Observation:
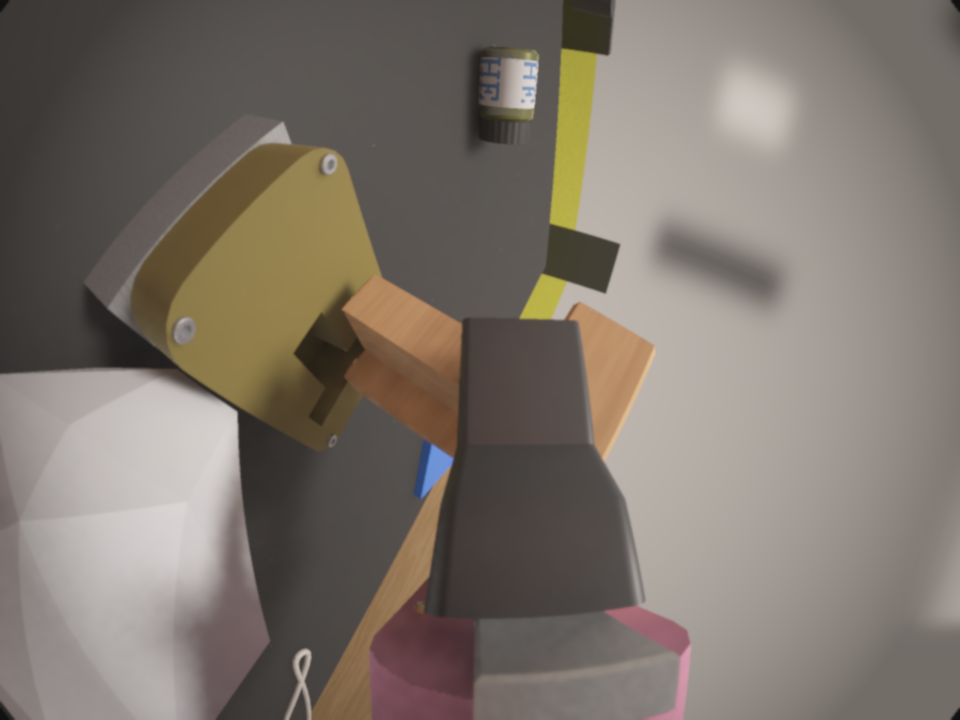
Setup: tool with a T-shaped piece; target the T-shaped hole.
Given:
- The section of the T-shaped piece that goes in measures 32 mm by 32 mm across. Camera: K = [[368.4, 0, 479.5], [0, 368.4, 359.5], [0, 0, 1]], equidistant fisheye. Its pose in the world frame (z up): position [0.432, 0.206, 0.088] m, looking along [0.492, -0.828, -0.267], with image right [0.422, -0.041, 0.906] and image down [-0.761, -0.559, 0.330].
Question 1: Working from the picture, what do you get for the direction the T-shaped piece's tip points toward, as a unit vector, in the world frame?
[0.14, 0.13, -0.98]
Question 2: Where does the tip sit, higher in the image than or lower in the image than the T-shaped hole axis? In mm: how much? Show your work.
Tip at (370, 322), T-shaped hole at (329, 360)
Gap along the axis ≈ 4.9 mm
Pushed straight in, it lands at (356, 316)
Its miss has a component of 52.0 px toward the top of the picture
Scale that way ≈ 3.55 px/mm
Offset = 52.0 / 3.55 = 14.6 mm
Answer: Higher, 14.6 mm
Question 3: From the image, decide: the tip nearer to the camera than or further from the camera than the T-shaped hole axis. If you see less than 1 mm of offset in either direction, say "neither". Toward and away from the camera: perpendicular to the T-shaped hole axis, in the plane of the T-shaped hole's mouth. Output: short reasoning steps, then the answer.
Tip at (370, 322), T-shaped hole at (329, 360)
Gap along the axis ≈ 4.9 mm
Pushed straight in, it lands at (356, 316)
Its miss has a component of 6.6 px further from the camera
Scale that way ≈ 1.77 px/mm
Offset = 6.6 / 1.77 = 3.7 mm
Answer: Further
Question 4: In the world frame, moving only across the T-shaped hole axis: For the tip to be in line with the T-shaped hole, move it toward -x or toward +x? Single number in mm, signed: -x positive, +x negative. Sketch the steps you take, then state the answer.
Move toward the bottom of the picture ≈ 14.7 mm, along [-0.91, -0.41, -0.03]
Move further from the camera ≈ -3.7 mm, along [0.41, -0.90, -0.11]
x: 14.7 × -0.91 + -3.7 × 0.41 = -14.9 mm
Answer: 14.9
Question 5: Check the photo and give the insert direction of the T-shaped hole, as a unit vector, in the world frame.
[-0.01, 0.11, -0.99]
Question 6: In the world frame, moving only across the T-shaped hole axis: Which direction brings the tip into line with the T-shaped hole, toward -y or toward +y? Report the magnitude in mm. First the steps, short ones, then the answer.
Move toward the bottom of the picture ≈ 14.7 mm, along [-0.91, -0.41, -0.03]
Move further from the camera ≈ -3.7 mm, along [0.41, -0.90, -0.11]
y: 14.7 × -0.41 + -3.7 × -0.9 = -2.7 mm
Answer: -y, 2.7 mm
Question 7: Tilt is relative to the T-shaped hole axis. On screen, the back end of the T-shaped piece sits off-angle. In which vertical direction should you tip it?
Up
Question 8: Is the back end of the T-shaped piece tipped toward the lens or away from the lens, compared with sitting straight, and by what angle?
Toward the lens, 2°
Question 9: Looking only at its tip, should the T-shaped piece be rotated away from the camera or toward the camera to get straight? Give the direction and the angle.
Toward the camera, 2°
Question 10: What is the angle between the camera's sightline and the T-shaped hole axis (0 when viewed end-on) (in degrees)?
59°
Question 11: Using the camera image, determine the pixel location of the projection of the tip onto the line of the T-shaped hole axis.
(343, 367)
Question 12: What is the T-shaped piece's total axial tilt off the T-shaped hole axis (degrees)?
9°
